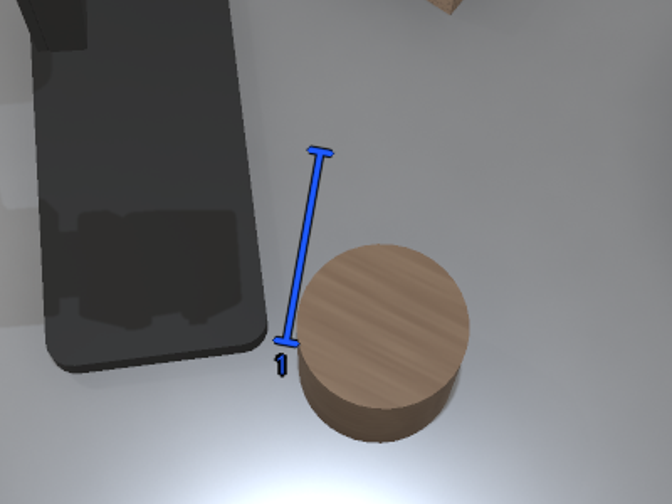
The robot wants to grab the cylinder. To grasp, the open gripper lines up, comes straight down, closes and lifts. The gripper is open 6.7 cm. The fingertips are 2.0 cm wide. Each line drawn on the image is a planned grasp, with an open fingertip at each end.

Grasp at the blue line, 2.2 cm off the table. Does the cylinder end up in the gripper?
No
